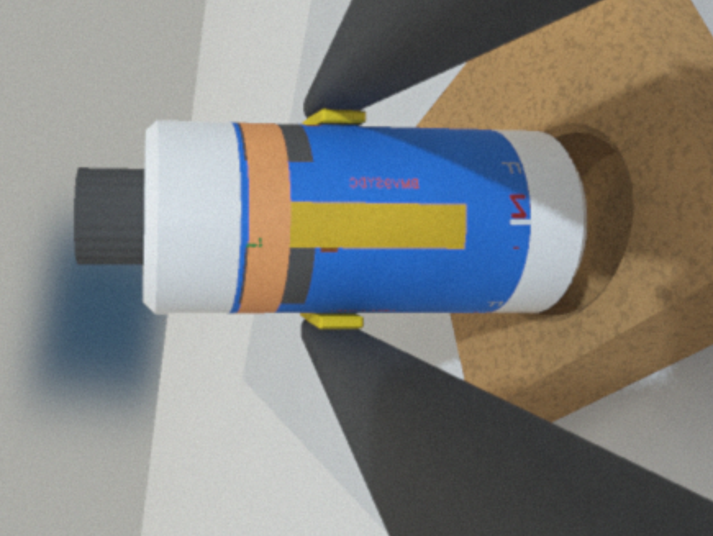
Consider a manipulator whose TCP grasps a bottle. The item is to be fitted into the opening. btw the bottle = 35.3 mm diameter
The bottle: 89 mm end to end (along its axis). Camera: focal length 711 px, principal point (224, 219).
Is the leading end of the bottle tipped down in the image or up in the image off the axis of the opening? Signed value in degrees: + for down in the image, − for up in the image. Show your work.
Leading end at (537, 221)
50 mm back along its center line: (287, 218)
If it were straight, that would be at (302, 176)
The difference has a component of 45.5 px down in the image
At about 5.47 px/mm, that's 45.5 / 5.47 = 8.3 mm
Its tail end leans asin(8.3 / 50) = 10° that way, so its leading end points up in the image
Answer: -10
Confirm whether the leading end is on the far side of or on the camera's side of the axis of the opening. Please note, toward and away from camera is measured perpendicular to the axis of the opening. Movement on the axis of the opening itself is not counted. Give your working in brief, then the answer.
Leading end at (537, 221), opening at (550, 222)
Gap along the axis ≈ 5.3 mm
Pushed straight in, it lands at (559, 226)
Its miss has a component of 10.0 px towards the camera
Scale that way ≈ 3.51 px/mm
Offset = 10.0 / 3.51 = 2.8 mm
Answer: Camera's side
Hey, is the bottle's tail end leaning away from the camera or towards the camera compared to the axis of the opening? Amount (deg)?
Away, 8°
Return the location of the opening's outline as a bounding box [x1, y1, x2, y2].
[491, 131, 626, 314]
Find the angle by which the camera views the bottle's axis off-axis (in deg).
60°
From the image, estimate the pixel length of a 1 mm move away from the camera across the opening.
3.4
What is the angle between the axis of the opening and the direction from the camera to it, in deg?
51°
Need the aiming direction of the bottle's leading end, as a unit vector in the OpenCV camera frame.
[0.99, 0.01, 0.12]
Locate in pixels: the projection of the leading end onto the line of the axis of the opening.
(528, 218)
